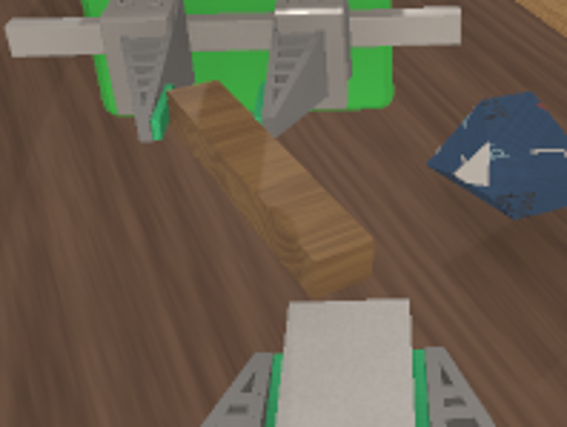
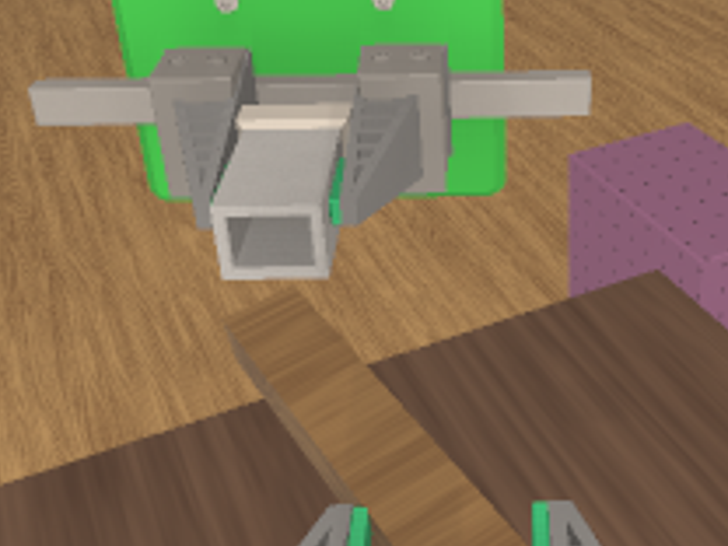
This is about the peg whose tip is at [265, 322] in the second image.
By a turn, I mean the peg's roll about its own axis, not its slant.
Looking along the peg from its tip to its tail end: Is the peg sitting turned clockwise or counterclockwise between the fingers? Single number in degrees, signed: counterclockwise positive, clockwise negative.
-8
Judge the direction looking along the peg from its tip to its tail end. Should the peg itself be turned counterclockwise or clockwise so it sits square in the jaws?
counterclockwise
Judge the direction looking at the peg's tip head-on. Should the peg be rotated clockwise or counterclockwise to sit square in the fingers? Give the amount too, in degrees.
8 degrees counterclockwise
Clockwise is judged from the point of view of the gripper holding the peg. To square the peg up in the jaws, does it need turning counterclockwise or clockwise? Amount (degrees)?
8 degrees clockwise
